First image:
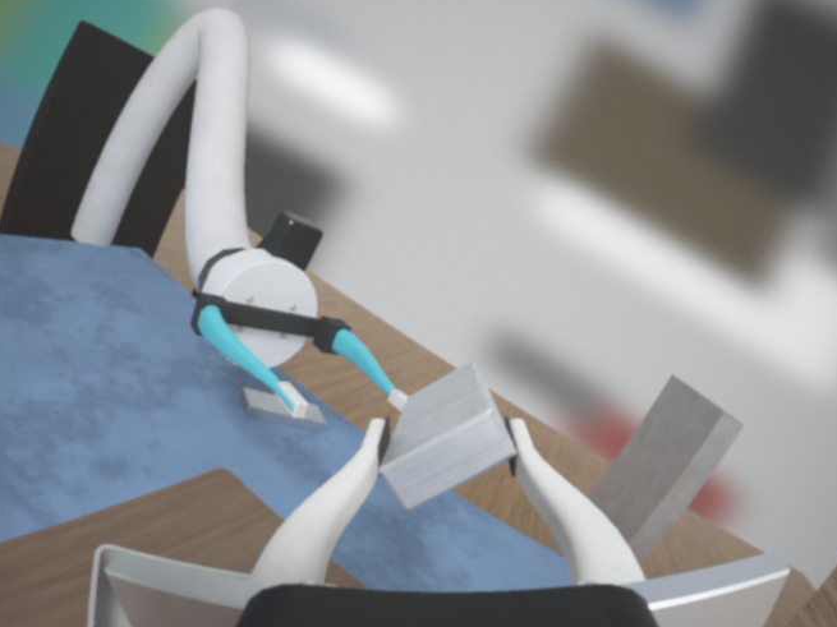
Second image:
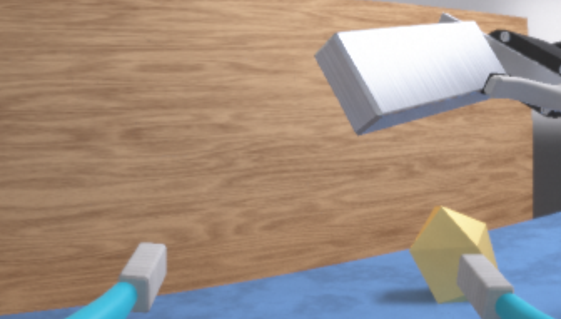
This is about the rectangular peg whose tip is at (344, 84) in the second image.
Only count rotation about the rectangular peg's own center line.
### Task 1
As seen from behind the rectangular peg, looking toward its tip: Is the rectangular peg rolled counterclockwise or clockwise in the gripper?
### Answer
counterclockwise
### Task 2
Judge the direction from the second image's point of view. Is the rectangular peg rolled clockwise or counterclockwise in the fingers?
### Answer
clockwise
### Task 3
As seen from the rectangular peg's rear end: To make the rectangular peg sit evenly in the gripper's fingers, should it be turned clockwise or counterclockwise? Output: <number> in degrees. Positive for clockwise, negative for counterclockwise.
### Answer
30
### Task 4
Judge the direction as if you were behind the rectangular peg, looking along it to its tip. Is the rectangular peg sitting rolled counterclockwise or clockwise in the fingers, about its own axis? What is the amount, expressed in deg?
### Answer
counterclockwise, 30°
